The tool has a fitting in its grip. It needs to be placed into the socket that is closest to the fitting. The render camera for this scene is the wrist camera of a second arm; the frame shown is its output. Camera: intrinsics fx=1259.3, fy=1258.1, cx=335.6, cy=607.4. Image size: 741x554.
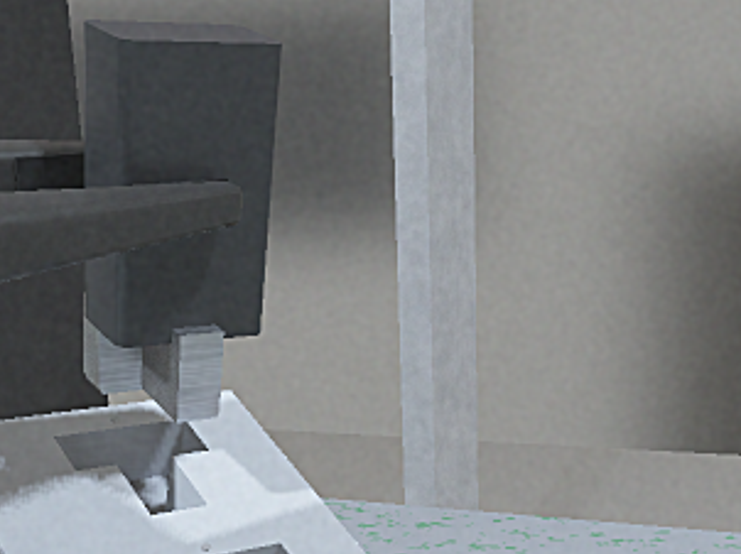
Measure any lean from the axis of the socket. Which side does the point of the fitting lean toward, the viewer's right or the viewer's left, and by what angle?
The viewer's right, 5°

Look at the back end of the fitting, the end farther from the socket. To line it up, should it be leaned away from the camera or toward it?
Toward it

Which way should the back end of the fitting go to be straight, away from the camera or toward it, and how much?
Toward the camera, 9 degrees.

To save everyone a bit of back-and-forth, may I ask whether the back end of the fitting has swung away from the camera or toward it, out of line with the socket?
Away

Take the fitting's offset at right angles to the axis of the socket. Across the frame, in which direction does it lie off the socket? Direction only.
right

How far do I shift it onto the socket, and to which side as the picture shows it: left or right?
2.5 mm to the left

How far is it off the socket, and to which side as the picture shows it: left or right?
2.5 mm to the right

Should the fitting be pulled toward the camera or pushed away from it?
pulled
